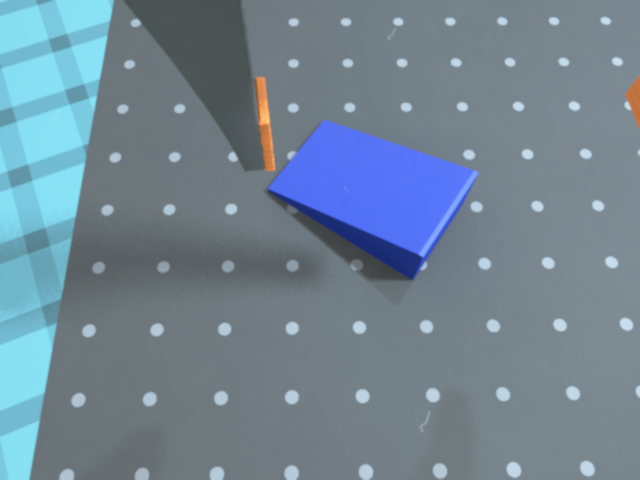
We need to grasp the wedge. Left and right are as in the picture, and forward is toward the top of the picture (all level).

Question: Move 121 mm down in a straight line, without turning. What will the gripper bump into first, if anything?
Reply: The table
